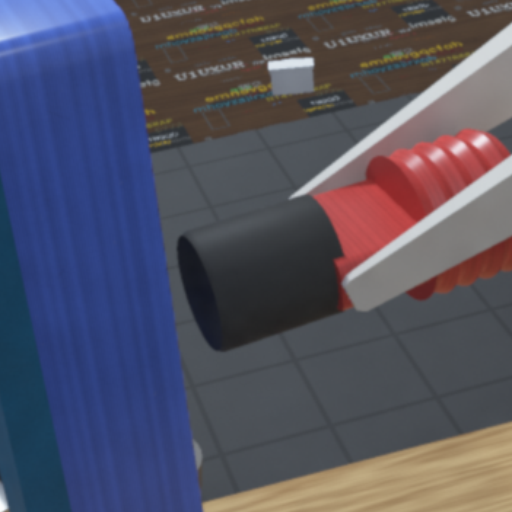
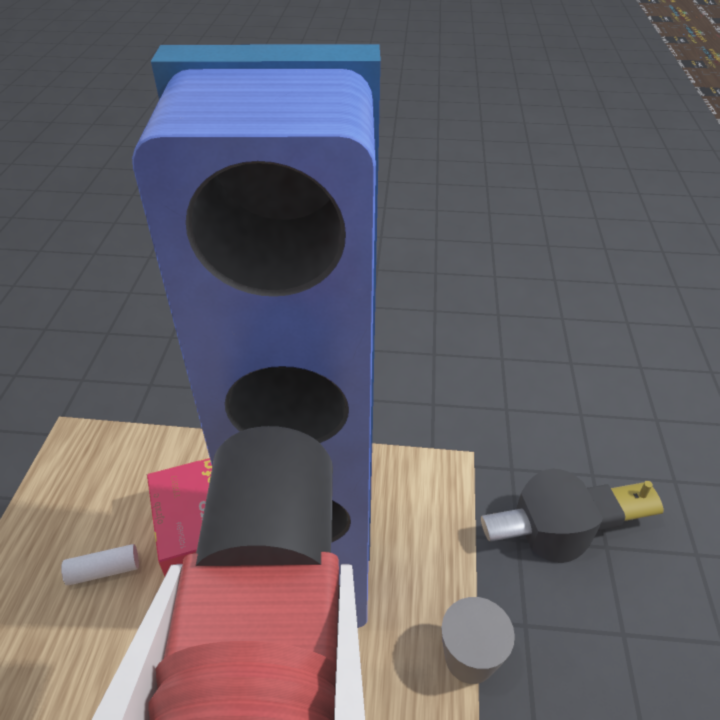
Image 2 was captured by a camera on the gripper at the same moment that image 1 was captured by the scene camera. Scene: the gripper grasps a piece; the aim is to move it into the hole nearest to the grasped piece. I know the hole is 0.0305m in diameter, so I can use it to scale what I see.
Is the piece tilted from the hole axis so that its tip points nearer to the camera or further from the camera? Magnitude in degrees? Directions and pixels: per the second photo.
further, 0.7°
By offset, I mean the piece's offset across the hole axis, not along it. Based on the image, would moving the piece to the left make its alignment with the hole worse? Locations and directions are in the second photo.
Yes
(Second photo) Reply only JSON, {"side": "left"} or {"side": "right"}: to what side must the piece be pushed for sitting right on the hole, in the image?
{"side": "right"}
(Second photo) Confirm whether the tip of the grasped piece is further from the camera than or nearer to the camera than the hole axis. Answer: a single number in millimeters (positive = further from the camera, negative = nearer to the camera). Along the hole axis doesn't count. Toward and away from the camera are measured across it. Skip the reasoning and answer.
7.1
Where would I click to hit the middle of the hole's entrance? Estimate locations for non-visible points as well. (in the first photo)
[143, 278]
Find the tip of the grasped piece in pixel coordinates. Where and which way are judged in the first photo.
[198, 293]
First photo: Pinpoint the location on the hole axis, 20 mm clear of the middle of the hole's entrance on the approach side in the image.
[222, 254]
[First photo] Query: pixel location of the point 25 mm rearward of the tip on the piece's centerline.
[294, 262]
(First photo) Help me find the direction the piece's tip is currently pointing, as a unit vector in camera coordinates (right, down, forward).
[-0.93, 0.28, -0.26]
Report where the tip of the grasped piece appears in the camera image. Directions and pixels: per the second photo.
[273, 462]
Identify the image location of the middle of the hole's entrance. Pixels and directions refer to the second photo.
[287, 409]
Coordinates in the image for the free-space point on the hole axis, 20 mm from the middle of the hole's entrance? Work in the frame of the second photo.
[281, 472]
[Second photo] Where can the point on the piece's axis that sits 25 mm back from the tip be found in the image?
[264, 550]
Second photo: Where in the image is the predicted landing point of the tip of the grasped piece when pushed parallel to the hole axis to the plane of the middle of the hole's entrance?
[277, 426]
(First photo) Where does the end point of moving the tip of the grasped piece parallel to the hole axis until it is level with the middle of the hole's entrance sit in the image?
[151, 307]
